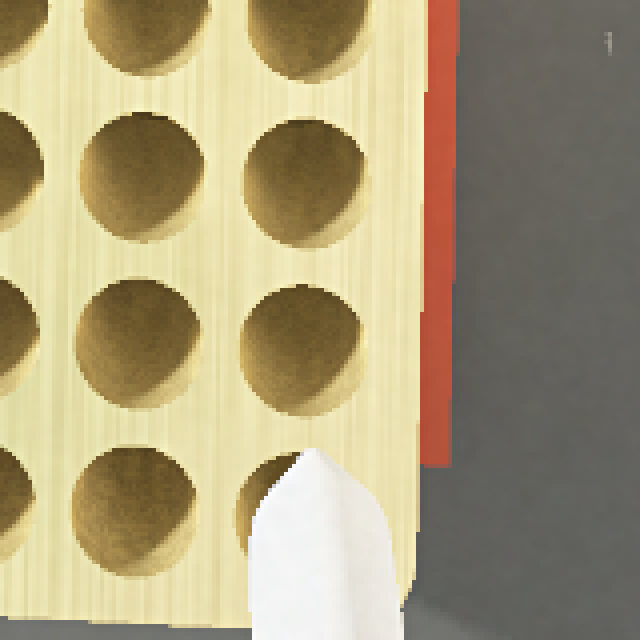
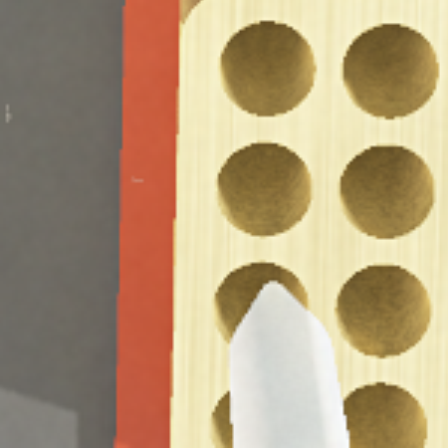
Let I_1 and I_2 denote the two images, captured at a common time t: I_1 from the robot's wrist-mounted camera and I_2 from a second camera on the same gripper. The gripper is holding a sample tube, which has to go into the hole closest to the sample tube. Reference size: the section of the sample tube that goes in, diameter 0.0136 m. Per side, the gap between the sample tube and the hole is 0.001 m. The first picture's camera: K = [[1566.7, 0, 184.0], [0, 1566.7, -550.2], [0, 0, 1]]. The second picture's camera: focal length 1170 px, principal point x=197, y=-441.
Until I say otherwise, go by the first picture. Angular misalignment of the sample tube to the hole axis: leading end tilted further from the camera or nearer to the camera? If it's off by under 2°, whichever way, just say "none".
none
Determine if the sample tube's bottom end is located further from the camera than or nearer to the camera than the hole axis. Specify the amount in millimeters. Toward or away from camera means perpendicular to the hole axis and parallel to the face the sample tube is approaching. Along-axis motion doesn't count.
1 mm nearer
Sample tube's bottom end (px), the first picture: x=315, y=465
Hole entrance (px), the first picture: x=303, y=350
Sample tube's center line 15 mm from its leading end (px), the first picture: x=322, y=561
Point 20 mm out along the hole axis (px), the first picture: x=310, y=450
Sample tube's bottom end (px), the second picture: x=273, y=294
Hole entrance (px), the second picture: x=264, y=189
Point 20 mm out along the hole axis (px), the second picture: x=273, y=269
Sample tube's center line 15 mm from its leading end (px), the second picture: x=282, y=371
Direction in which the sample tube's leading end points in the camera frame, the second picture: [-0.01, -0.04, 1.00]
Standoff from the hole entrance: 24 mm
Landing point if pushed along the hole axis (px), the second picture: x=262, y=194
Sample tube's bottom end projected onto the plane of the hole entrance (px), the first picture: x=305, y=343
